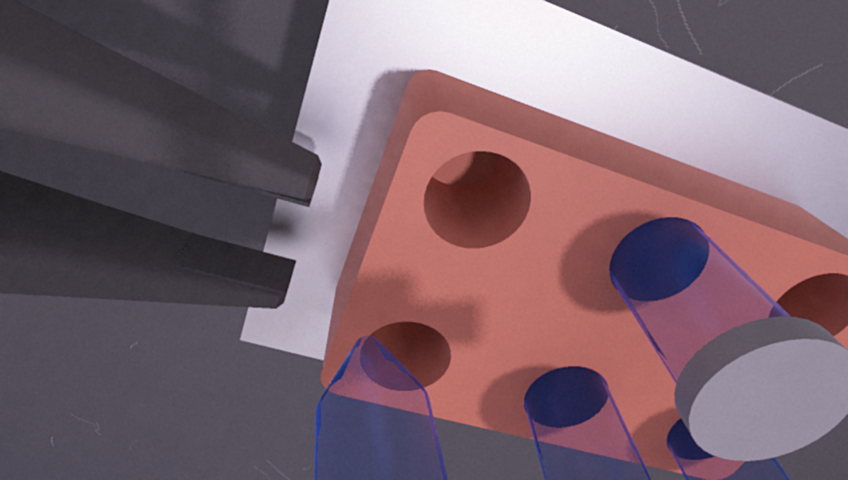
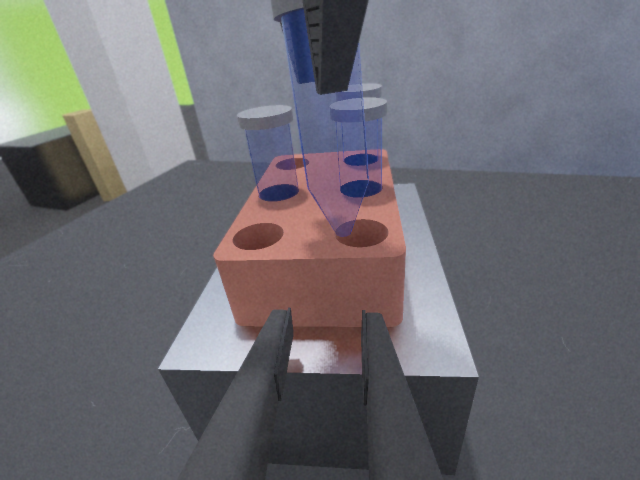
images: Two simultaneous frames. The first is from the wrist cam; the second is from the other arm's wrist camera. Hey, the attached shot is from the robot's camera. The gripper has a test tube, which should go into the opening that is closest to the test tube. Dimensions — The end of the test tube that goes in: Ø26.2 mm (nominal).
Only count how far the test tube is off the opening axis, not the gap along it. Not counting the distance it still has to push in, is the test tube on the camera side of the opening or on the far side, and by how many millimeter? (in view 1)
On the camera side, 11.5 mm.
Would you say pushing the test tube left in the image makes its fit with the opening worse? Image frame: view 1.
Yes
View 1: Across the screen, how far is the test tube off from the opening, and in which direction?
10.8 mm to the left
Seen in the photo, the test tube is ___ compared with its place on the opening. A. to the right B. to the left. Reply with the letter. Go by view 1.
B
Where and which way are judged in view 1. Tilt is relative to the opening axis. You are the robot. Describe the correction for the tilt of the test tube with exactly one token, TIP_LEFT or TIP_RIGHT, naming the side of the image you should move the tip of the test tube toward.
TIP_RIGHT
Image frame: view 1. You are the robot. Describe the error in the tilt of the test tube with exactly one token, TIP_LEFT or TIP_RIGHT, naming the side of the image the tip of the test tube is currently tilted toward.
TIP_LEFT
